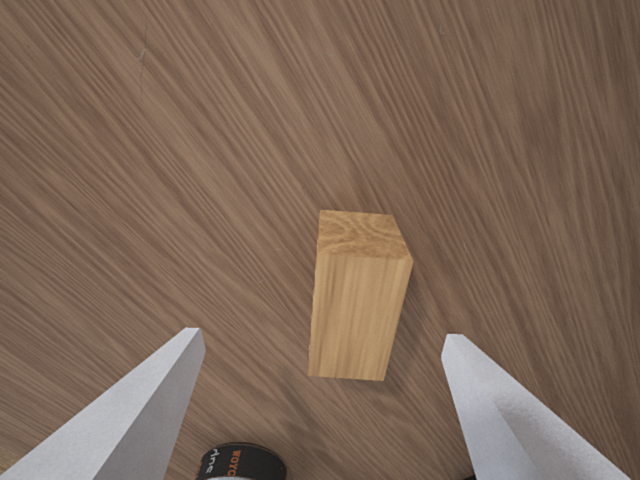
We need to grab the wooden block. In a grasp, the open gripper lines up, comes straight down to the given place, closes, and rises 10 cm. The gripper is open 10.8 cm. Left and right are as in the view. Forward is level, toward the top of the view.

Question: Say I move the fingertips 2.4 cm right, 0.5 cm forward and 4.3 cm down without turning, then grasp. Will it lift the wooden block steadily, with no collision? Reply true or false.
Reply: true

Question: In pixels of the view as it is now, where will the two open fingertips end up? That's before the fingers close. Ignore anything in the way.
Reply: (270, 277) and (463, 281)

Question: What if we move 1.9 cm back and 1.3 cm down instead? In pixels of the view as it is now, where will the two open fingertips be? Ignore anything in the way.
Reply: (218, 346) and (428, 351)

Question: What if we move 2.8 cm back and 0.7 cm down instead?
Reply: (217, 368) and (429, 374)
